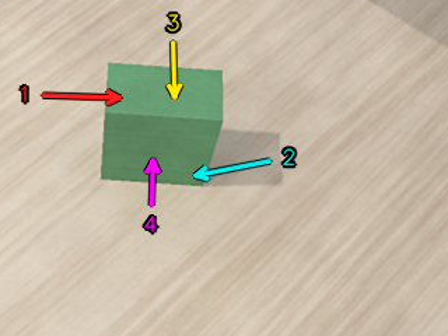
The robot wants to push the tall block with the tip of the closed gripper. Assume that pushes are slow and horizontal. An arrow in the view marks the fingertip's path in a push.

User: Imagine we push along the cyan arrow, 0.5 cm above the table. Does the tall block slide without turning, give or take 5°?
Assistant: No
